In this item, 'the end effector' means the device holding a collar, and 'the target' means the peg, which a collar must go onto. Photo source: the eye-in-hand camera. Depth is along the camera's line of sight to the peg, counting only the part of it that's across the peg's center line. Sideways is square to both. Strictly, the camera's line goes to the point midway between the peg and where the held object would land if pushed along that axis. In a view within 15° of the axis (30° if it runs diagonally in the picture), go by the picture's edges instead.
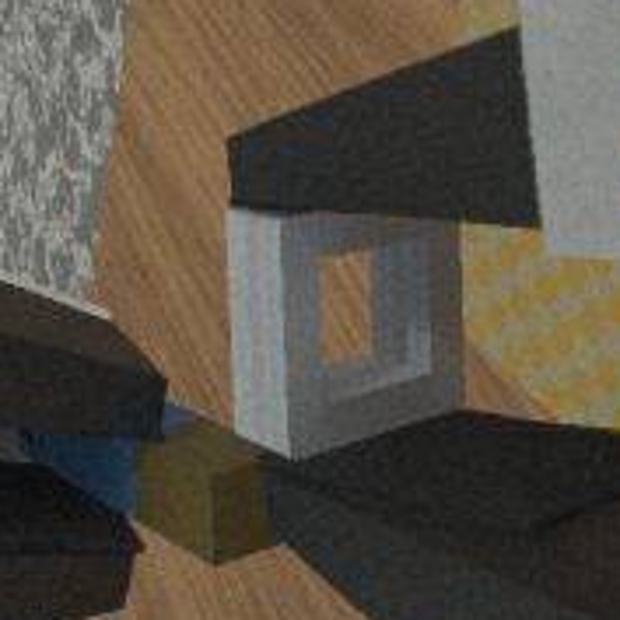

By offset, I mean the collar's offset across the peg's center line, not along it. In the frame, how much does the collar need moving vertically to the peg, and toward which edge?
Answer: 14.2 mm, toward the bottom edge

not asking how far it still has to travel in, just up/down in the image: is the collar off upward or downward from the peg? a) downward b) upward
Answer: b
